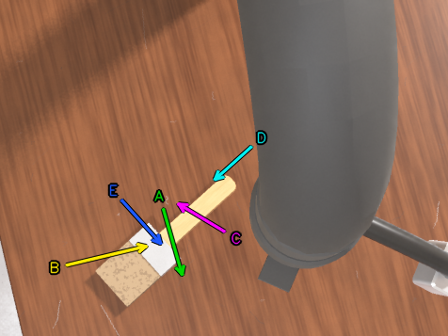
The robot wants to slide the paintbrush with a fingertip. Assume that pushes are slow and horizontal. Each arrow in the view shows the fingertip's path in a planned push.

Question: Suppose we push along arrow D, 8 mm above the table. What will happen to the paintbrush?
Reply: It slides along with almost no turn.
